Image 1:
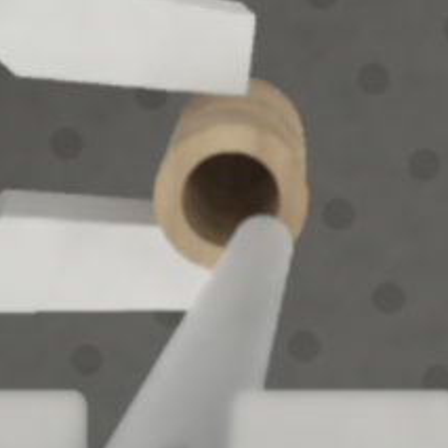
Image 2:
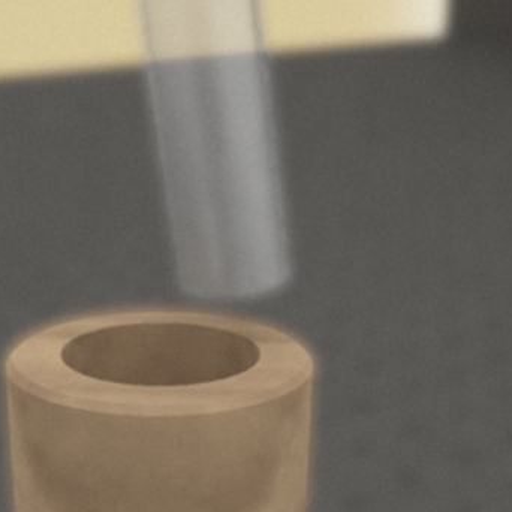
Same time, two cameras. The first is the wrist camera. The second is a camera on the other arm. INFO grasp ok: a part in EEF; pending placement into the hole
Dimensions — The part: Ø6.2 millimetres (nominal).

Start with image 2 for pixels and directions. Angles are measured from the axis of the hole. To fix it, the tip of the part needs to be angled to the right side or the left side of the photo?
It needs to be angled to the left side.
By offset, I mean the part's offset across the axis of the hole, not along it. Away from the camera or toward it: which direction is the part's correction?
Toward the camera.
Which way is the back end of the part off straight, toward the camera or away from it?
Toward the camera, by 2.4°.
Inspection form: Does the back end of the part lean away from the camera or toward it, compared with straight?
The back end leans 2.4° toward the camera.
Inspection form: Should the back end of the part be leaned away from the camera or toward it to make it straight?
The back end should be leaned 2.4° away from the camera.
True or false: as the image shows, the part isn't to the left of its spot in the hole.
True
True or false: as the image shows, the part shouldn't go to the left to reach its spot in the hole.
False
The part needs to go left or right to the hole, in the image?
Left
